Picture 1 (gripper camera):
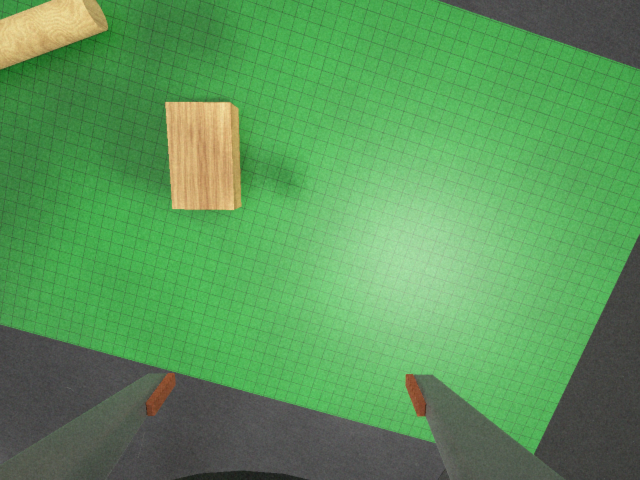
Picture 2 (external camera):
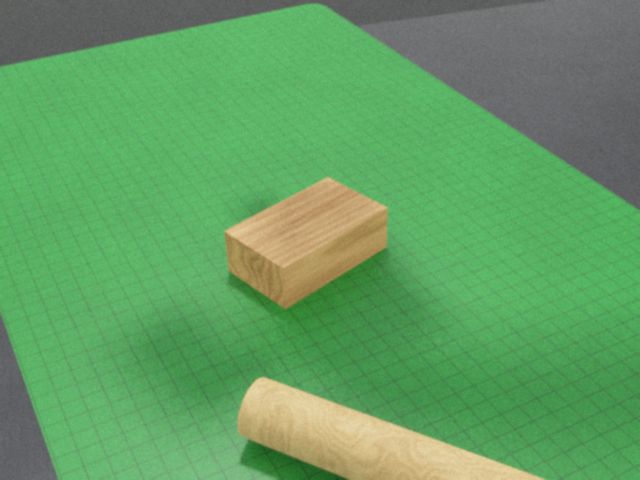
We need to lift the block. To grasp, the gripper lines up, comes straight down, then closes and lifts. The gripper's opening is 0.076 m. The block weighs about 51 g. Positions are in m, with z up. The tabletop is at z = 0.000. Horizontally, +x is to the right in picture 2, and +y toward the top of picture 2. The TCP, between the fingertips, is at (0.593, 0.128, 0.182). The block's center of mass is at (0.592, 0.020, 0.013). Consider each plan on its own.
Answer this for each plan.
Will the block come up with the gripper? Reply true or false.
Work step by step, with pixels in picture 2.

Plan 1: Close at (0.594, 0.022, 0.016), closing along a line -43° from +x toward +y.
Open fingertips: (262, 206) and (365, 260)
Their height above the table: 0.016 m
Way in: clear.
The fingers overlap it by 0.009 m from their tips.
Width at the pads: 0.044 m
Once gripped, the pads press on it head-on.
Weight: about 51 g
Center of mass: (308, 239), 0.003 m horizontally from the middle of where it's gripped
The pads can hold that.
Answer: true

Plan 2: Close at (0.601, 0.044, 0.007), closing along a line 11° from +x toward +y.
Open fingertips: (257, 230) and (391, 213)
Their height above the table: 0.007 m
Way in: clear.
The fingers overlap it by 0.018 m from their tips.
They meet a corner or a slope.
That's too steep for friction to hold.
Answer: false

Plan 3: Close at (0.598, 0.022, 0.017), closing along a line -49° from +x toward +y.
Open fingertips: (273, 201) and (367, 261)
Their height above the table: 0.017 m
Way in: clear.
The fingers overlap it by 0.008 m from their tips.
Width at the pads: 0.044 m
Once gripped, the pads press on it head-on.
Weight: about 51 g
Center of mass: (308, 239), 0.005 m horizontally from the middle of where it's gripped
The pads can hold that.
Answer: true

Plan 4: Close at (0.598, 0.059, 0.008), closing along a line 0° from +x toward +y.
Open fingertips: (253, 208) and (386, 206)
Their height above the table: 0.008 m
Way in: clear.
The fingers overlap it by 0.018 m from their tips.
They meet a corner or a slope.
That's too steep for friction to hold.
Answer: false

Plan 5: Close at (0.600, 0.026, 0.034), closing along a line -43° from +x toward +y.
Open fingertips: (271, 174) and (377, 226)
Their height above the table: 0.034 m
Way in: clear.
Between the pads: nothing. They close 0.008 m short of it.
Answer: false
